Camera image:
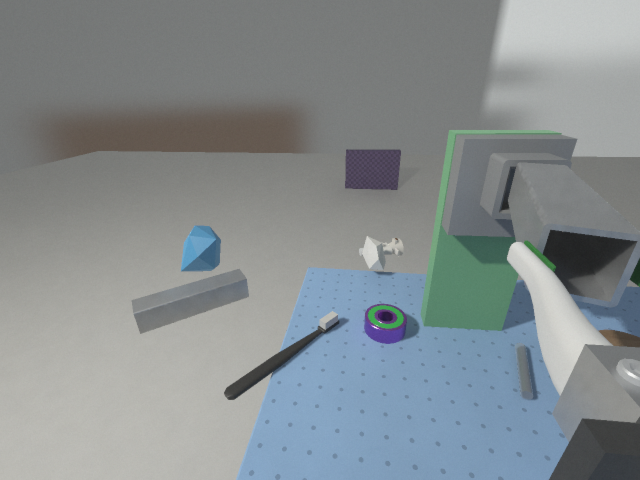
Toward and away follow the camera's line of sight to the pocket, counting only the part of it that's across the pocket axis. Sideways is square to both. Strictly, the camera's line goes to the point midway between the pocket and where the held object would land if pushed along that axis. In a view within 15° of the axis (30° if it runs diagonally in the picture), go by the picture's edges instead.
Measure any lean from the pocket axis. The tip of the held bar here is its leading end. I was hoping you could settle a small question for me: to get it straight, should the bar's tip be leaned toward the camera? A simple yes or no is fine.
Yes
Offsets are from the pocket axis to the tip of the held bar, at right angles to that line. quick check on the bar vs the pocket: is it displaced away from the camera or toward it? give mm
toward the camera, 4.4 mm
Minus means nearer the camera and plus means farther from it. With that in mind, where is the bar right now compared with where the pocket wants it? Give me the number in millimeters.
-4.4 mm
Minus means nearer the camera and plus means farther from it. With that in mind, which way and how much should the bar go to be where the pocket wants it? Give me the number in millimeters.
+4.4 mm
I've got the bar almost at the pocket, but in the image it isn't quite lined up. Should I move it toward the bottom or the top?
bottom
